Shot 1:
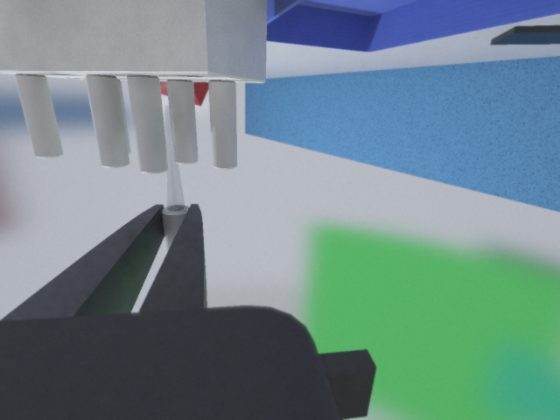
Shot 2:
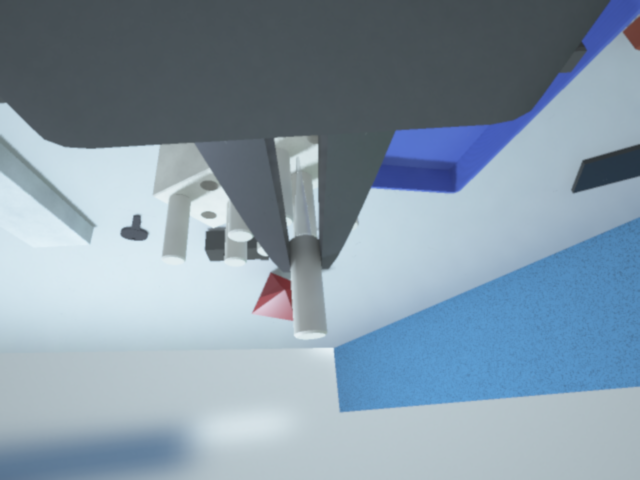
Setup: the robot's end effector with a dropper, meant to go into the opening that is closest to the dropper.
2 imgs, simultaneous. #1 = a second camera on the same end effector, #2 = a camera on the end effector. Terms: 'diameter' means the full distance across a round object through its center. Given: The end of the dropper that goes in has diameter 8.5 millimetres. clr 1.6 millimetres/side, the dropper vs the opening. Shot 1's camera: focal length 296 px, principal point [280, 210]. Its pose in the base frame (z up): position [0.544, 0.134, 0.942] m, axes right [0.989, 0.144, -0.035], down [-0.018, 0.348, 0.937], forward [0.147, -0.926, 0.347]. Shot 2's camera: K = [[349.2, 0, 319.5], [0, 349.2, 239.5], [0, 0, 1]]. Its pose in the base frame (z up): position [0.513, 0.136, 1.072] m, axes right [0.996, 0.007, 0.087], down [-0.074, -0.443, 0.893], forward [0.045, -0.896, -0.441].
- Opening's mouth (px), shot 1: [190, 76]
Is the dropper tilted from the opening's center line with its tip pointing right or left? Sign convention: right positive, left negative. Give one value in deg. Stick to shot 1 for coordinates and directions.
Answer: 0
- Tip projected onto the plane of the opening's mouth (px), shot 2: [296, 139]
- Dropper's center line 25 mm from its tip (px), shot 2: [300, 195]
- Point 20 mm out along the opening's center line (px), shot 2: [320, 165]
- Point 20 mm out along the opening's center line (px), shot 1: [193, 122]
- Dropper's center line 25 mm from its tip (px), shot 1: [171, 159]
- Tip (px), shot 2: [297, 157]
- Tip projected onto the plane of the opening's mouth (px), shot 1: [164, 75]
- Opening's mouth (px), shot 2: [317, 136]
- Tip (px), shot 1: [166, 104]
